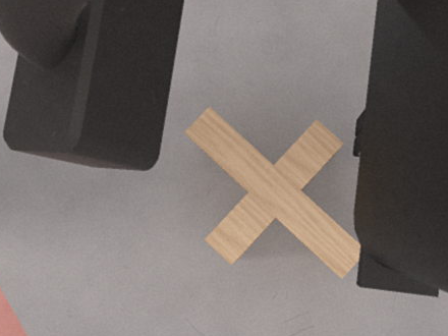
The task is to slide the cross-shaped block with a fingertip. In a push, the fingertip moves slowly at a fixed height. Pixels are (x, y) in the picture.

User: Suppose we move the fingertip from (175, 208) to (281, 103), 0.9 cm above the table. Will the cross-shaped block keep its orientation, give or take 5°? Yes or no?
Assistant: No
